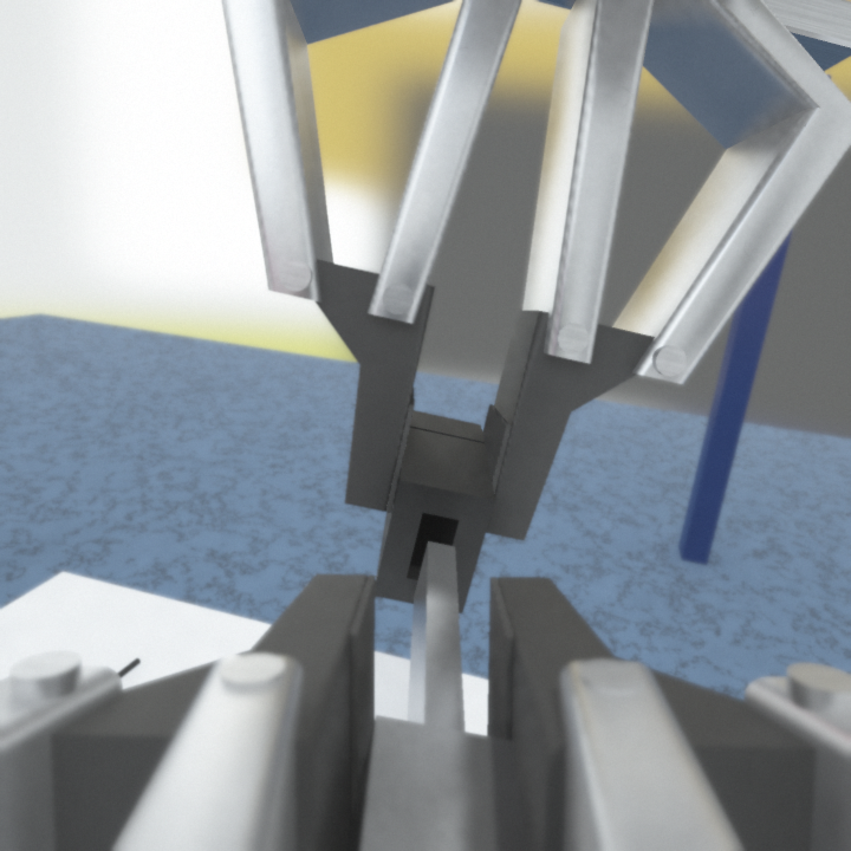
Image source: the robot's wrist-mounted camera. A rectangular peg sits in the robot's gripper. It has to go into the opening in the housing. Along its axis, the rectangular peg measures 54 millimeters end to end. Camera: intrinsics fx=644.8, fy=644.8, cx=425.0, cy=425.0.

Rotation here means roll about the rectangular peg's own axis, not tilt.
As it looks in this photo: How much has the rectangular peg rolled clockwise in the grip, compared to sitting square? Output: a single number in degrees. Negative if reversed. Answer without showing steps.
12
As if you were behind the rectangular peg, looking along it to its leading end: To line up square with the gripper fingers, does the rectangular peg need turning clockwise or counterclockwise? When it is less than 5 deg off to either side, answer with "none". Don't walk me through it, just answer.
Counterclockwise
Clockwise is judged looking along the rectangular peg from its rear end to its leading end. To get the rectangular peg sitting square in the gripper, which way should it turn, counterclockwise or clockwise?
Counterclockwise
